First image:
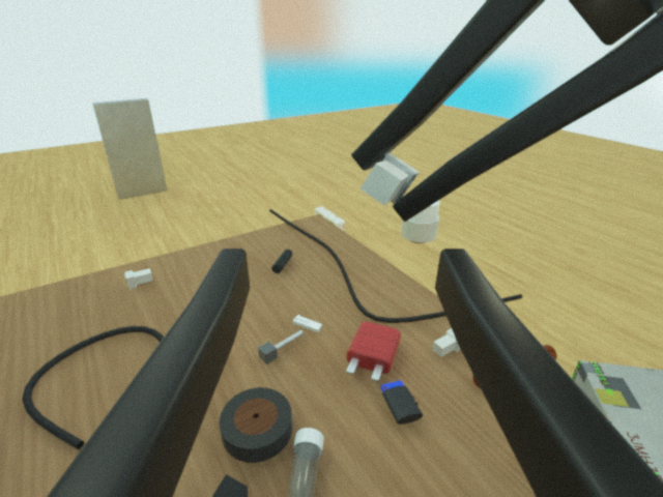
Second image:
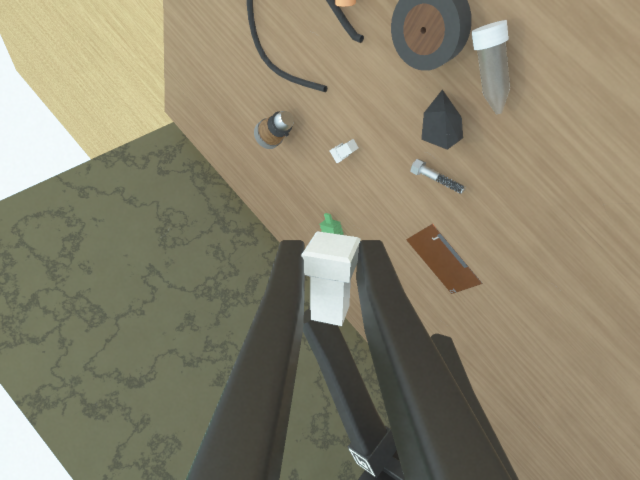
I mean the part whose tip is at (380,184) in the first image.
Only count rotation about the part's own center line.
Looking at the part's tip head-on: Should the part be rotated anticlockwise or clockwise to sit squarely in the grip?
Clockwise
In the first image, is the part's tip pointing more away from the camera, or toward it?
Toward
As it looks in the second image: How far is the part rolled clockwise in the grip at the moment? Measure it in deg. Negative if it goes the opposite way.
+17.2
